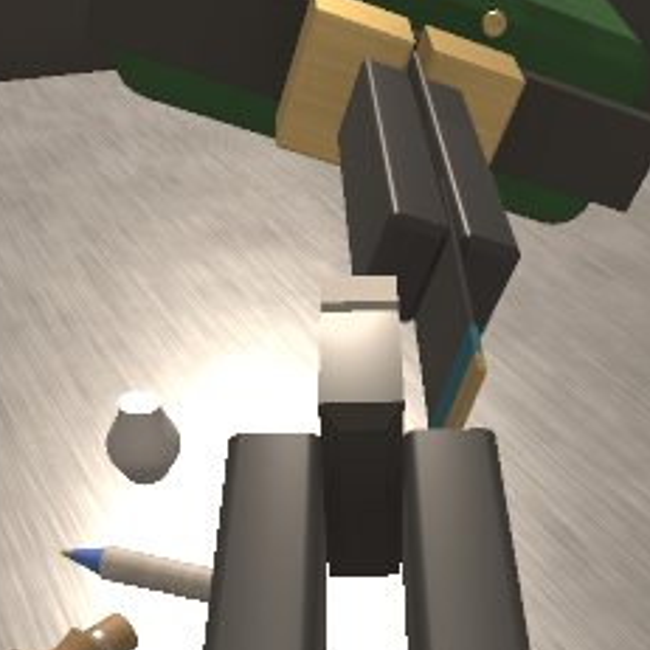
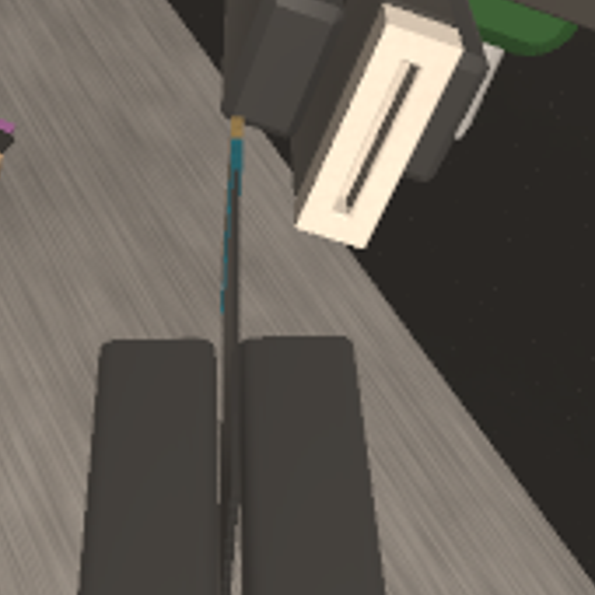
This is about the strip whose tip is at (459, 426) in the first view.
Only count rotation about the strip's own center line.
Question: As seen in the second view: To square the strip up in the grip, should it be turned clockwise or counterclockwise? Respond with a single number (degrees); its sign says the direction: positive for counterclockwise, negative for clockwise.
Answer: 4

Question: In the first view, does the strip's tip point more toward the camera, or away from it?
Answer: Toward
